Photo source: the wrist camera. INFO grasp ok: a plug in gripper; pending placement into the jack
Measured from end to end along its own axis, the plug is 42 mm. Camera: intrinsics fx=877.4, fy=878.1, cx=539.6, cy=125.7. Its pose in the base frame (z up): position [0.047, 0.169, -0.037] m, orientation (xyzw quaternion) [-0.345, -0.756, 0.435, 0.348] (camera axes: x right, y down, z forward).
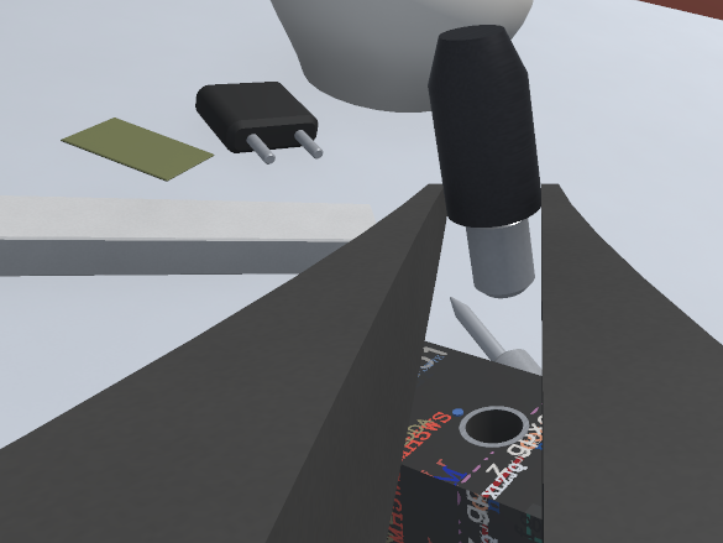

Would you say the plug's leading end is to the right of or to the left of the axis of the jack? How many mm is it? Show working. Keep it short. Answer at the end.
Tip at (505, 287), jack at (494, 426)
Gap along the axis ≈ 31.5 mm
Pushed straight in, it lands at (509, 459)
Its miss has a component of 13.9 px to the right
Scale that way ≈ 5.76 px/mm
Offset = 13.9 / 5.76 = 2.4 mm
Answer: right, 2.4 mm
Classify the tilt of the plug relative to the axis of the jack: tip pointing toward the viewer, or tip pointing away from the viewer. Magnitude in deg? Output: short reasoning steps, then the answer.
If it were straight, the plug would be seen about 65° from end-on
It's seen about 62° from end-on
Its tail end leans 65 - 62 = 3° toward the viewer, so its tip points away from the viewer
Answer: away, 3 degrees
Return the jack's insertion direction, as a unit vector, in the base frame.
[-0.01, 0.27, -0.96]
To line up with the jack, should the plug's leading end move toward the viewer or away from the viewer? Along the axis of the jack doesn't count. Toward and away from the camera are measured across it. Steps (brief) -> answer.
Tip at (505, 287), jack at (494, 426)
Gap along the axis ≈ 31.5 mm
Pushed straight in, it lands at (509, 459)
Its miss has a component of 33.6 px toward the viewer
Scale that way ≈ 3.48 px/mm
Offset = 33.6 / 3.48 = 9.7 mm
Answer: away
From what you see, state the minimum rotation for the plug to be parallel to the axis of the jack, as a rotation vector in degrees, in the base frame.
[-3, -5, -2]
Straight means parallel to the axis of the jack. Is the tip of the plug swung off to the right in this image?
Yes.
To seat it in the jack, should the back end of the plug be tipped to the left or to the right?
right
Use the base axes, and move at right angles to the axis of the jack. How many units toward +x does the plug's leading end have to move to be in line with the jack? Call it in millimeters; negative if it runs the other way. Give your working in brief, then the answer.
Move to the right ≈ -2.4 mm, along [-0.57, 0.79, 0.23]
Move away from the viewer ≈ 9.7 mm, along [-0.82, -0.55, -0.15]
x: -2.4 × -0.57 + 9.7 × -0.82 = -6.6 mm
Answer: -6.6
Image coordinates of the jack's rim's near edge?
(494, 443)
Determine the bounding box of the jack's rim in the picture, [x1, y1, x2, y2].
[465, 409, 523, 443]
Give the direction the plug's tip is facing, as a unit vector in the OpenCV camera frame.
[0.11, 0.94, 0.31]
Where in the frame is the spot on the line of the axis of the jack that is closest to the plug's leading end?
(490, 263)
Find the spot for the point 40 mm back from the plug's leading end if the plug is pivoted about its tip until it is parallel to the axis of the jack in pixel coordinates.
(500, 38)
